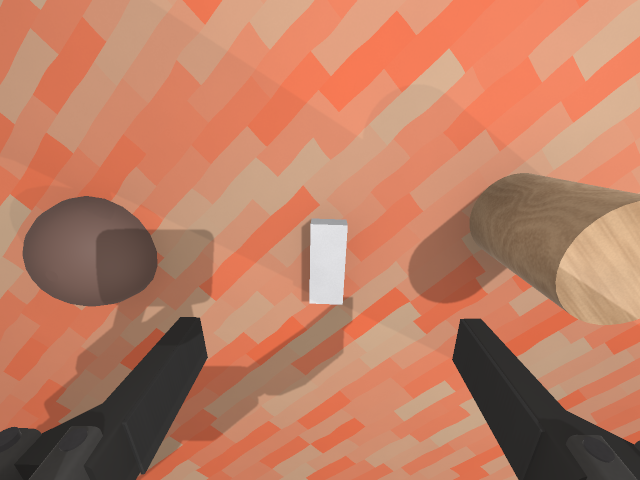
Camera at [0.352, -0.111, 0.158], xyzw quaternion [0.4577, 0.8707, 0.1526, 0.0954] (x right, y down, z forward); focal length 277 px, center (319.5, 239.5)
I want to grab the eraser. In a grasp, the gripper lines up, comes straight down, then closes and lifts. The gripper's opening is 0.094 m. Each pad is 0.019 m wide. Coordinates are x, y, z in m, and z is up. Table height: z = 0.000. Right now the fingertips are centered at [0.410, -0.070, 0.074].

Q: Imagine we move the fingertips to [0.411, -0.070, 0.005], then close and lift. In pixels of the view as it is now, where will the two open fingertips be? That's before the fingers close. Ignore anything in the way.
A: [250, 261] and [404, 261]

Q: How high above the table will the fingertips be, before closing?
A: 0.005 m

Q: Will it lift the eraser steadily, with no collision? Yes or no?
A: Yes

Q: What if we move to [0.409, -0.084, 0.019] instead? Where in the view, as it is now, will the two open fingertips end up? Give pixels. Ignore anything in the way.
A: [224, 257] and [396, 256]

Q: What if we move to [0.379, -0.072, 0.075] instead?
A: [237, 278] and [521, 278]

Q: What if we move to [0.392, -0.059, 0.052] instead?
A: [265, 288] and [483, 288]

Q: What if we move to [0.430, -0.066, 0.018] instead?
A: [235, 298] and [395, 299]

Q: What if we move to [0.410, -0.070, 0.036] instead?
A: [235, 286] and [422, 286]

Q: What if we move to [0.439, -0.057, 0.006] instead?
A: [247, 305] and [393, 306]
